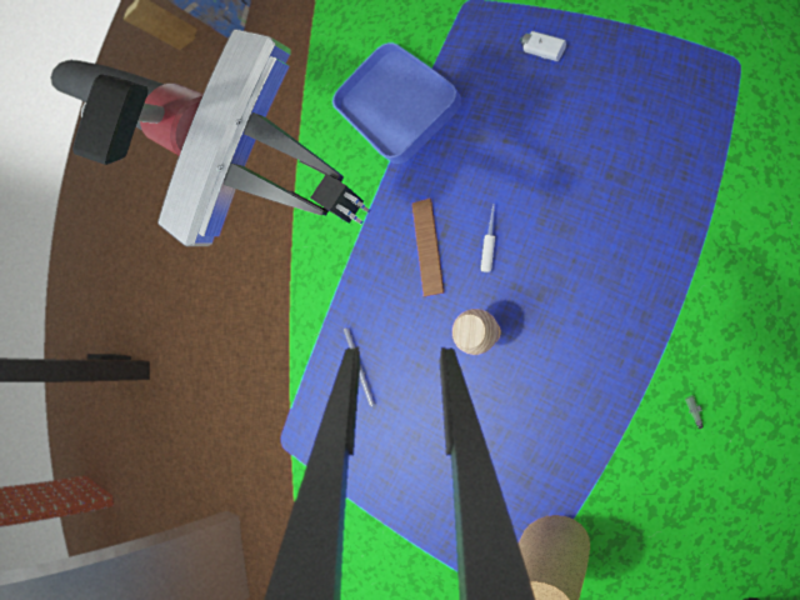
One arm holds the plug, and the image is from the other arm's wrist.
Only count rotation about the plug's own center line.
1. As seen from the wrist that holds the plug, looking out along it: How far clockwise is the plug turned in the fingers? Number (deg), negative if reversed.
-14
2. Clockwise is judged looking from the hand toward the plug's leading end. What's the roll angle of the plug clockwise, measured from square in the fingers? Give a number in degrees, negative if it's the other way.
-14
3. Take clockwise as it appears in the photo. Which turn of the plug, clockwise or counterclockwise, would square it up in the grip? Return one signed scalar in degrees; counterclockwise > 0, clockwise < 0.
14
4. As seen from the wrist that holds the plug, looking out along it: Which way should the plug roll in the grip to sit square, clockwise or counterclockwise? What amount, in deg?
Clockwise, 14°
